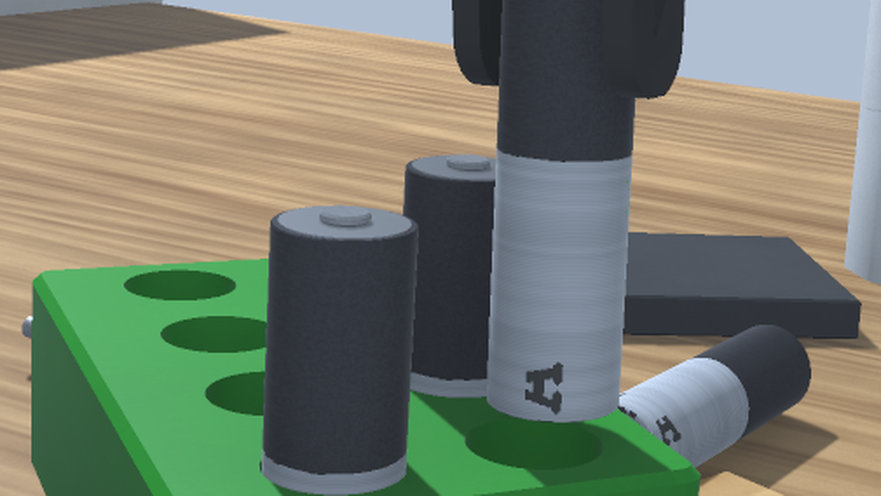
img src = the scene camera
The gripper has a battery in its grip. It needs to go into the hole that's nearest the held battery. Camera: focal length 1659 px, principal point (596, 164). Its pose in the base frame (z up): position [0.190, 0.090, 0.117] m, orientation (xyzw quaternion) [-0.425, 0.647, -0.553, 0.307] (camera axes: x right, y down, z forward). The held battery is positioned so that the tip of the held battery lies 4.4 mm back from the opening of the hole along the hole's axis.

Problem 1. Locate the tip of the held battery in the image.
(552, 403)

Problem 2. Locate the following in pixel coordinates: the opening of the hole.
(534, 442)

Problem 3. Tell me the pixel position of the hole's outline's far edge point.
(536, 418)

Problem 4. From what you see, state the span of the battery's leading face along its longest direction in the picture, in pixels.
132

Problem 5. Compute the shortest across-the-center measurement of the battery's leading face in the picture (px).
41

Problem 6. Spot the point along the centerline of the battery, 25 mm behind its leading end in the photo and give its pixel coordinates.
(561, 225)

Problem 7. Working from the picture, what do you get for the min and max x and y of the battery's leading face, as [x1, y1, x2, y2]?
[486, 383, 618, 424]

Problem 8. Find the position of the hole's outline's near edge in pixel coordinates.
(531, 469)

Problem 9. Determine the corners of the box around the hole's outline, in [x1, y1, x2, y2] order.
[464, 418, 602, 469]

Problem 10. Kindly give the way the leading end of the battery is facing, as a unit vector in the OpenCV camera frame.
[-0.05, 0.99, 0.16]

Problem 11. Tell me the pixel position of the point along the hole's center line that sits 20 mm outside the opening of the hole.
(543, 301)

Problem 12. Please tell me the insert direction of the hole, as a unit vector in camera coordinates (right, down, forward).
[-0.07, 0.98, 0.20]

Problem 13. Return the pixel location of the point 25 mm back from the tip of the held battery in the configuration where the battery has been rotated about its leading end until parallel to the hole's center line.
(565, 226)

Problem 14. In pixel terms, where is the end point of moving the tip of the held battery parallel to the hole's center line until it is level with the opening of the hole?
(550, 433)

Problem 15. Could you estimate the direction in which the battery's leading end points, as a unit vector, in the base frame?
[-0.04, 0.00, -1.00]

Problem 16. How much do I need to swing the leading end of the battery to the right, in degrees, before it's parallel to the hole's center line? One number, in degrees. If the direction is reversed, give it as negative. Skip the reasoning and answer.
-1.3

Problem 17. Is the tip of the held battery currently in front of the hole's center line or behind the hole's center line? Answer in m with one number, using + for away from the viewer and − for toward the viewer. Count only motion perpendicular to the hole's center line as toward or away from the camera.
0.0040

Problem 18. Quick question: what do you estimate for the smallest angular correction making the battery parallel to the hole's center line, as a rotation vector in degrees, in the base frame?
[0, -2, 0]

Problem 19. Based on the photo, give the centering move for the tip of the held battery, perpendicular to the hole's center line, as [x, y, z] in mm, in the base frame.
[-2.6, 3.7, 0.0]

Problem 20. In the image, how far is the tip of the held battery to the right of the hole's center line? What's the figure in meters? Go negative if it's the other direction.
0.0022

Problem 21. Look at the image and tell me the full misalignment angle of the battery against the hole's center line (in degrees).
2.5

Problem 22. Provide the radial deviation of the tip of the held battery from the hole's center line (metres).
0.0045
